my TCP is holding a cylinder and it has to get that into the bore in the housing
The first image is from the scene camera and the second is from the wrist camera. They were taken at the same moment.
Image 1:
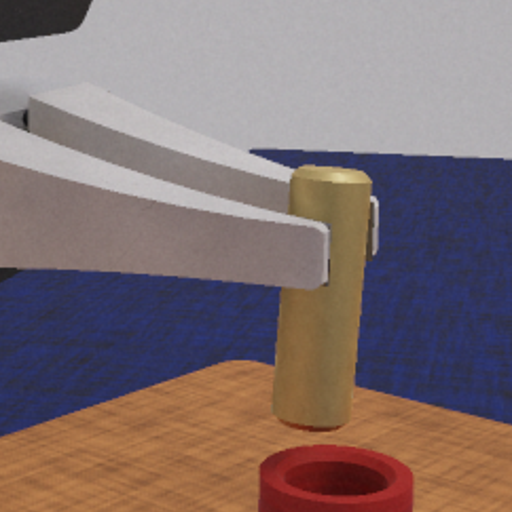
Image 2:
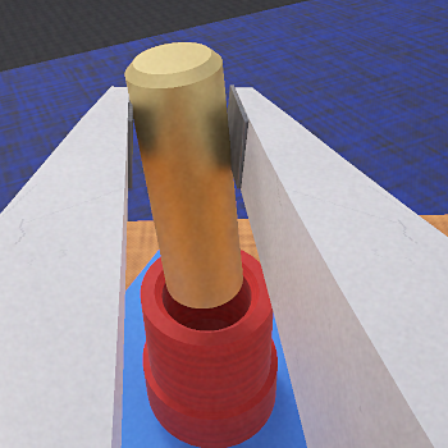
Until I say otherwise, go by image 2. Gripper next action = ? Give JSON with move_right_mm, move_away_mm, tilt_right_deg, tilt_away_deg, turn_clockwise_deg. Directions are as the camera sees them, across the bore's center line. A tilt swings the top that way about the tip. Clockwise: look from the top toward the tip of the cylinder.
{"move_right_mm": 0.2, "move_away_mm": 7.4, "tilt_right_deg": 4, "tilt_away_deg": -2, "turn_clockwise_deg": 0}
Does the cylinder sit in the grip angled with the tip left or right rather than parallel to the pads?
right
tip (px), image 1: [310, 421]
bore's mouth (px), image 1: [335, 472]
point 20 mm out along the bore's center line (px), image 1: [338, 386]
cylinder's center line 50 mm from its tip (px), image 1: [328, 206]
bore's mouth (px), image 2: [206, 288]
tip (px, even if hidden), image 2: [205, 283]
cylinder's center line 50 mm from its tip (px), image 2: [177, 98]
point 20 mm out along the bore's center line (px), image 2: [203, 231]
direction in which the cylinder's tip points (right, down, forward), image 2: [0.15, 0.85, 0.50]
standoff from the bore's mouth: 1.00 cm
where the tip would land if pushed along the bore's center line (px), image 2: [206, 311]
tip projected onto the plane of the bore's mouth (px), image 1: [309, 463]
